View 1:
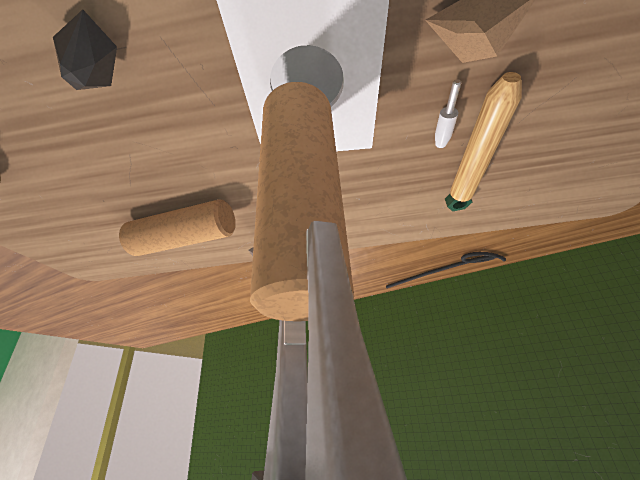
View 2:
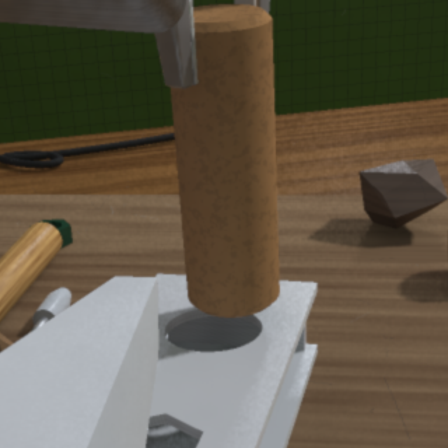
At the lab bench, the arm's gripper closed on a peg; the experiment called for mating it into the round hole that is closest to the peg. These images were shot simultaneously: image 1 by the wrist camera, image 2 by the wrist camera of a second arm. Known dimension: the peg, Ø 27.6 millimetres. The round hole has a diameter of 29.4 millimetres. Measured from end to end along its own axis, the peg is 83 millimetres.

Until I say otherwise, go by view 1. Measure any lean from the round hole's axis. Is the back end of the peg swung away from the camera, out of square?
No
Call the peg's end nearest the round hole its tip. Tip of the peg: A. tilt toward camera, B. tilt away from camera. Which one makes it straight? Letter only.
A
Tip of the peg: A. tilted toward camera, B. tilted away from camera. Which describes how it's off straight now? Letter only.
B
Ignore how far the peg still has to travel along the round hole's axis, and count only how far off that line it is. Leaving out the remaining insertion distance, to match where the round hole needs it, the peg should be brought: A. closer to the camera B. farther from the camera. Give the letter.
A
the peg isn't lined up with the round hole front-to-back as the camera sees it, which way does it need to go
forward, toward the camera
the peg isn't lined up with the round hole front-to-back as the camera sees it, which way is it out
back, away from the camera
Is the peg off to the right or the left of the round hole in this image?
The left
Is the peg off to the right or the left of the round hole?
It's off to the left.
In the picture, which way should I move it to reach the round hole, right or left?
right
